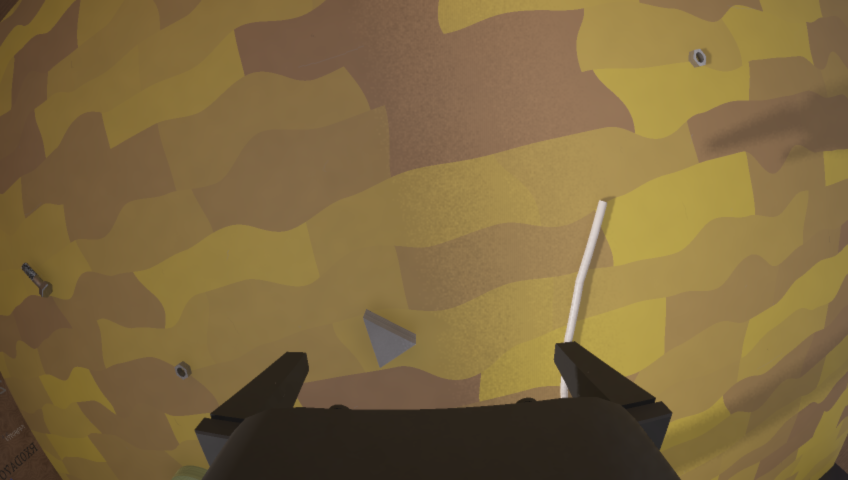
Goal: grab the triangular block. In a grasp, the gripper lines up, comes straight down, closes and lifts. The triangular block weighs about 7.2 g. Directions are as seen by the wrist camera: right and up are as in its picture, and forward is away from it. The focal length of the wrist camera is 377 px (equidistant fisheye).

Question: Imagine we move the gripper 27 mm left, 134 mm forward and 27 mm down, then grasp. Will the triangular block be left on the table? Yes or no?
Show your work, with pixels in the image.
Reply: Open fingertips: (330, 335) and (446, 333)
Their height above the table: 5 mm
Way in: clear.
The fingers overlap it by 10 mm from their tips.
Width at the pads: 29 mm
Once gripped, the pads press on it about 5° from head-on.
Weight: about 7.2 g
Center of mass: (387, 338), 5 mm horizontally from the middle of where it's gripped
The pads can hold that.
Answer: No
